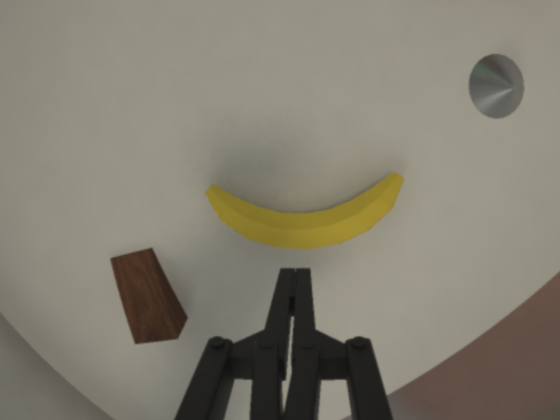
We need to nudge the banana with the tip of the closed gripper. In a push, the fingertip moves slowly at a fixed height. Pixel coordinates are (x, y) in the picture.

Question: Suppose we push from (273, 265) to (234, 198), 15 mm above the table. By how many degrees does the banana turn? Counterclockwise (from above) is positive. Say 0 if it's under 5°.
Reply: -24
